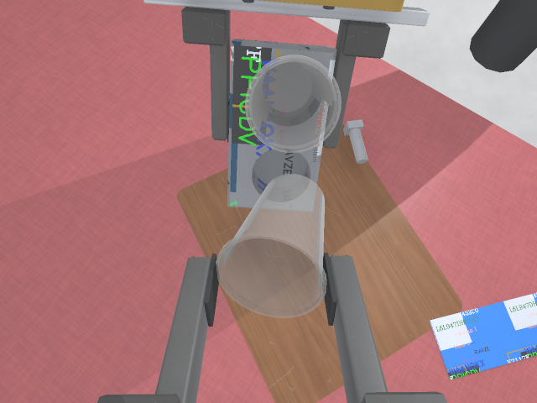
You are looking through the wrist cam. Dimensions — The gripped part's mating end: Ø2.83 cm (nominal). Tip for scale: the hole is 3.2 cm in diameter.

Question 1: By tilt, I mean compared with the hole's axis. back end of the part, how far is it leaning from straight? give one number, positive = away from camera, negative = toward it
+6°
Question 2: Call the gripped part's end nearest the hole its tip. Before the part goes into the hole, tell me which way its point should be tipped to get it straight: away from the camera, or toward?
Away
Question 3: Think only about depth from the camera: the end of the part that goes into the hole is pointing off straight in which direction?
Toward the camera
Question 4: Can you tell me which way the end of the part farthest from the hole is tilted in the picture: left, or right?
Left
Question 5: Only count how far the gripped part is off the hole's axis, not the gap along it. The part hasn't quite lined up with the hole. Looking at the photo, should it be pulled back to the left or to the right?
It should be pulled back to the left.
